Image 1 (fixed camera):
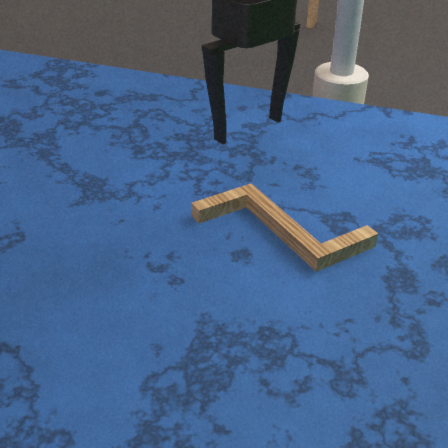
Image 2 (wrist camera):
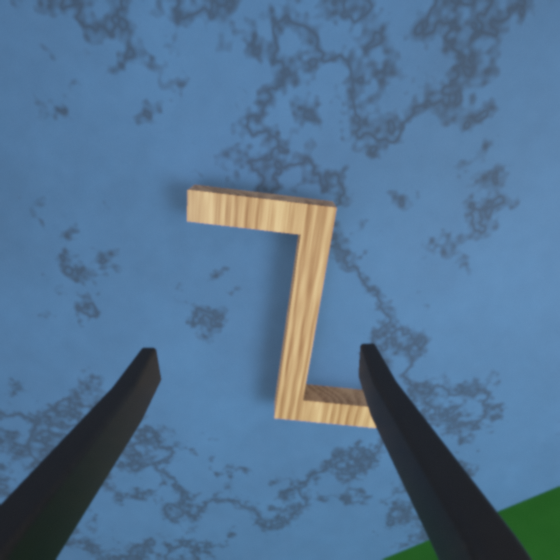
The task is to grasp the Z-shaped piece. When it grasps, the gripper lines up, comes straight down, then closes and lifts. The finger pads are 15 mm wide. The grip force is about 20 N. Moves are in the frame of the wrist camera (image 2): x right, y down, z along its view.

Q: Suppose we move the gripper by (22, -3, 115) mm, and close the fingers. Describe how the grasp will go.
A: It's held firmly, and lifts cleanly.

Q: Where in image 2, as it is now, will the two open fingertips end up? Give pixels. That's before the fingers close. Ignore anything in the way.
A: (246, 322) and (357, 320)

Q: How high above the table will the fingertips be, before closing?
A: 14 mm

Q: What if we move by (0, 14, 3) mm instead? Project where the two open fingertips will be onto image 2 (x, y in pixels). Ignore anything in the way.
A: (161, 402) and (357, 398)

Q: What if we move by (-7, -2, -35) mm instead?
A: (94, 385) and (359, 380)

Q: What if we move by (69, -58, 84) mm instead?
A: (322, 233) and (448, 231)

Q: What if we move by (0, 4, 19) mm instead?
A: (173, 363) and (349, 360)
